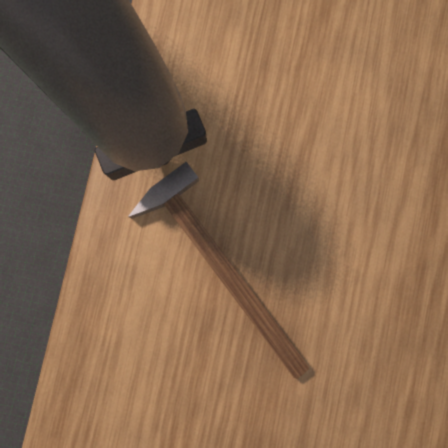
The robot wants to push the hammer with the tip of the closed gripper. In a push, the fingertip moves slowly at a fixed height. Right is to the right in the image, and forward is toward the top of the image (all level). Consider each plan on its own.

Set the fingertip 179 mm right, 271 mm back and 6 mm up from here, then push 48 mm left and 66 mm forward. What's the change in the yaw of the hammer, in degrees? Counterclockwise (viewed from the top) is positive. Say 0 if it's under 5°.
0

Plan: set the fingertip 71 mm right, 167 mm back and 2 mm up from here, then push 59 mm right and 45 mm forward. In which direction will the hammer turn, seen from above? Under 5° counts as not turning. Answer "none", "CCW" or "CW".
CCW

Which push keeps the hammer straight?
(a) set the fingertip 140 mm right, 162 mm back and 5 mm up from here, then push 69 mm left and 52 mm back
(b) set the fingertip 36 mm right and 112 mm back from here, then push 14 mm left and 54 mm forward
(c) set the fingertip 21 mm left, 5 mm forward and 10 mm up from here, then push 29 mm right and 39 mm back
(c)

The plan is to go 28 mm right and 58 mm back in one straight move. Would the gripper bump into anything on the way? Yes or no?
Yes

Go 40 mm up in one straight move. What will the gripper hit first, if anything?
Nothing

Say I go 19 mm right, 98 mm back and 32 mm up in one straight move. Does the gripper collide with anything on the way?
Yes.
